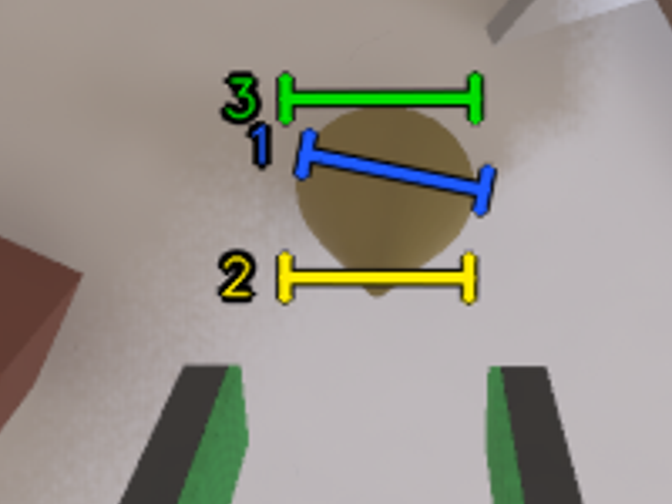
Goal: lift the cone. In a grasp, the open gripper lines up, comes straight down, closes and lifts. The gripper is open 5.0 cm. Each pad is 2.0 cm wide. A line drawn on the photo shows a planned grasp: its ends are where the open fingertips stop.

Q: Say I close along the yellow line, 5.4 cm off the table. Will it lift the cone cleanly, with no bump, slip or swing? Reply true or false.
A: true
